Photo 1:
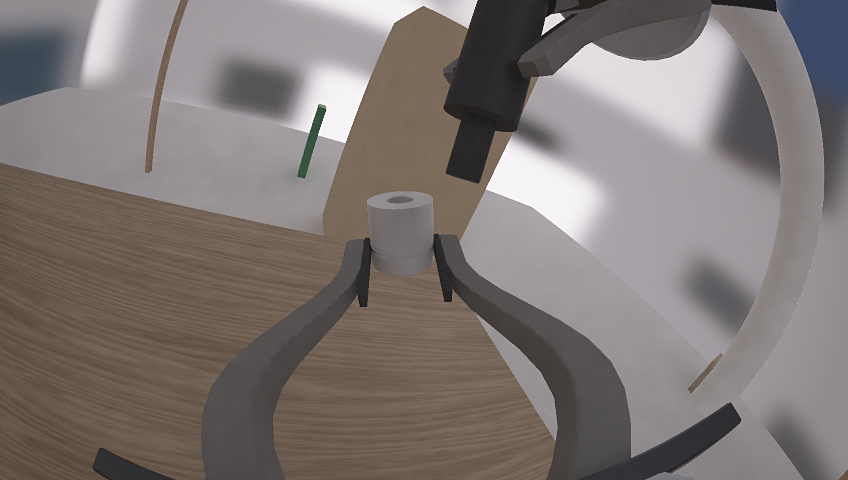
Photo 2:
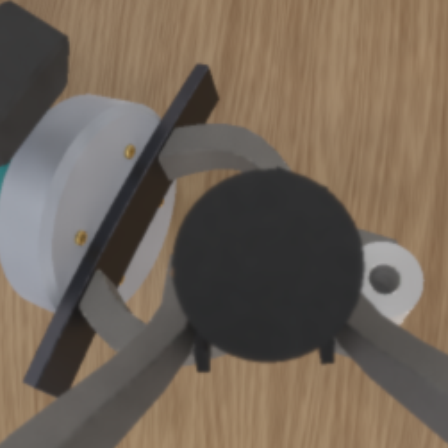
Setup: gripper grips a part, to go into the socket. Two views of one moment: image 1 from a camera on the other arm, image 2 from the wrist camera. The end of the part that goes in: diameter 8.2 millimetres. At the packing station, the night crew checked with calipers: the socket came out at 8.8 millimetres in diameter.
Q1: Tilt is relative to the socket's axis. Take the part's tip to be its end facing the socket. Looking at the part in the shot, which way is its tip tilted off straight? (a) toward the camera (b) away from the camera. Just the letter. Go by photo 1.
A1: a
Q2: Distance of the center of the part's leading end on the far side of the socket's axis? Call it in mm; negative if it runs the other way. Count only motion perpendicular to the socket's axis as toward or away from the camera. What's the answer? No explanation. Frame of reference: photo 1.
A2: -30.4
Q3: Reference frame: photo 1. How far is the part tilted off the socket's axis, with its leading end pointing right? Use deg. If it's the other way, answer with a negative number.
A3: -17.5
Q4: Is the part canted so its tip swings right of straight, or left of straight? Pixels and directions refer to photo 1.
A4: Left
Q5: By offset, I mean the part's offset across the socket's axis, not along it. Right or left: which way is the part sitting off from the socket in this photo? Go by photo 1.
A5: right
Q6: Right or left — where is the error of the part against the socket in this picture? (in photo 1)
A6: Right
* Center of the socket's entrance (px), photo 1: (399, 199)
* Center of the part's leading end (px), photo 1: (462, 178)
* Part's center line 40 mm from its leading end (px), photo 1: (505, 29)
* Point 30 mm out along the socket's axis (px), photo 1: (396, 108)
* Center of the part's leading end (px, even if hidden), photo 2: (256, 266)
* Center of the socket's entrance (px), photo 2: (384, 278)
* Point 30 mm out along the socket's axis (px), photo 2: (409, 233)
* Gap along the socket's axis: 13.1 mm
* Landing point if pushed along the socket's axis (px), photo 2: (257, 283)
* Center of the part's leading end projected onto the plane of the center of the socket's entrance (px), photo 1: (461, 231)
